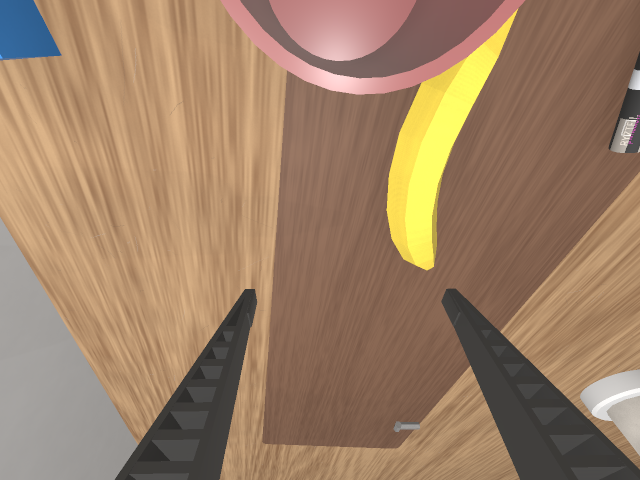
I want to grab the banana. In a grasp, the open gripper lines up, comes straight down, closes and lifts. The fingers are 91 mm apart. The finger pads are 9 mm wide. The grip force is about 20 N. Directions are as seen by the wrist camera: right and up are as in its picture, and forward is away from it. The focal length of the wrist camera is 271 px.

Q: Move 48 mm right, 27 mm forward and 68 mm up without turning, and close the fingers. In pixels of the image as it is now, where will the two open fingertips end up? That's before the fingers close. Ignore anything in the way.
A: (350, 169) and (504, 170)

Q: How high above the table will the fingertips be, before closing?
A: 11 mm

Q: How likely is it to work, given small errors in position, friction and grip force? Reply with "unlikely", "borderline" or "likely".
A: likely

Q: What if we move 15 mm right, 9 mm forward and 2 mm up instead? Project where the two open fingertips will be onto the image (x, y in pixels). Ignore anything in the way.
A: (289, 287) and (464, 287)

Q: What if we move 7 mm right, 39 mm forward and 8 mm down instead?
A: (282, 295) and (426, 295)
